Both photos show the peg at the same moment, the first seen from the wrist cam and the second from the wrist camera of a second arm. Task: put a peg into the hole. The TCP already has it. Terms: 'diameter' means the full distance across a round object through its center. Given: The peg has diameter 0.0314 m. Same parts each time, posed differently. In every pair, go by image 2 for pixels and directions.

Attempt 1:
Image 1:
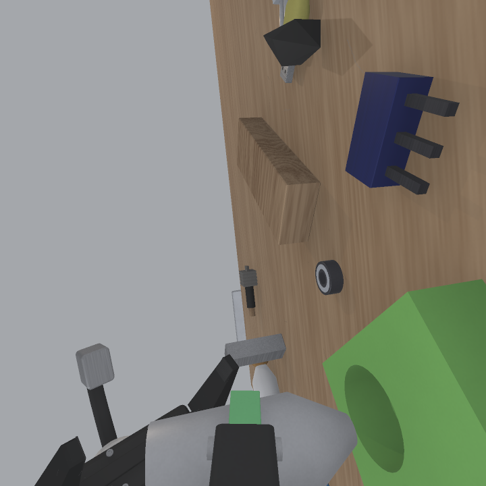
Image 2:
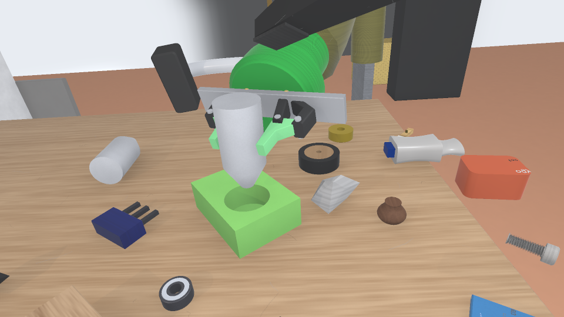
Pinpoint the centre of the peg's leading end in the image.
(247, 184)
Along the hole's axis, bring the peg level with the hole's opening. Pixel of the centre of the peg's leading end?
(249, 195)

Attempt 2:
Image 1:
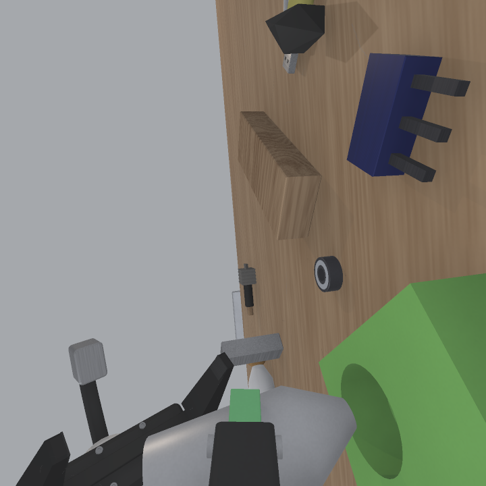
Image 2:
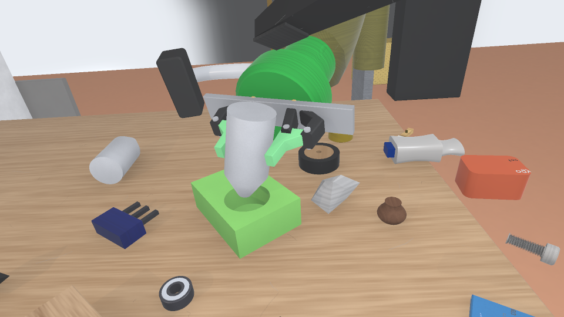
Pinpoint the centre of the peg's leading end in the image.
(244, 193)
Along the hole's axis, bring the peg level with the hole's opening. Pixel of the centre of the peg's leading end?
(245, 199)

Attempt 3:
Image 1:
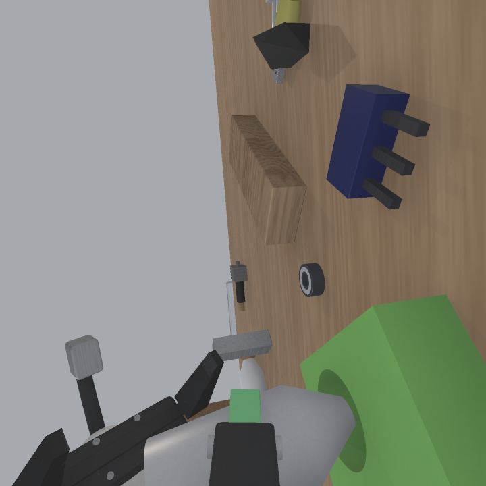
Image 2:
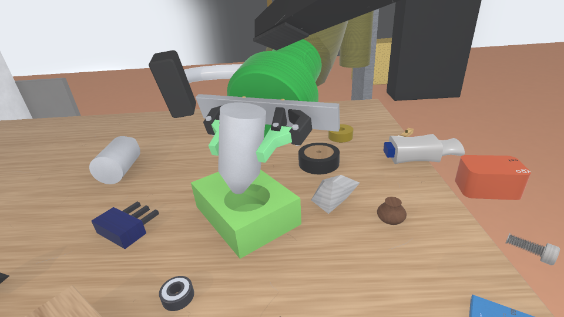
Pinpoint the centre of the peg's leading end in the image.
(238, 190)
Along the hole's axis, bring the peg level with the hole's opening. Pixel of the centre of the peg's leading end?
(238, 191)

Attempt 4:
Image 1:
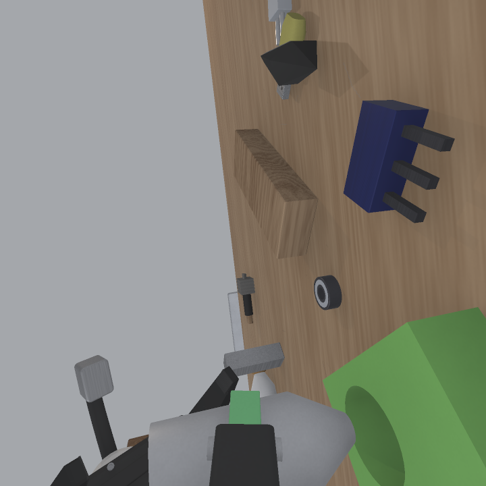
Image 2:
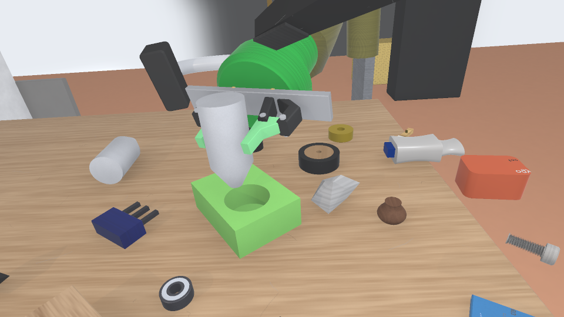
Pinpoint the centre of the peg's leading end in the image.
(235, 184)
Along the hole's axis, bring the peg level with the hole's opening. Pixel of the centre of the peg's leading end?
(237, 195)
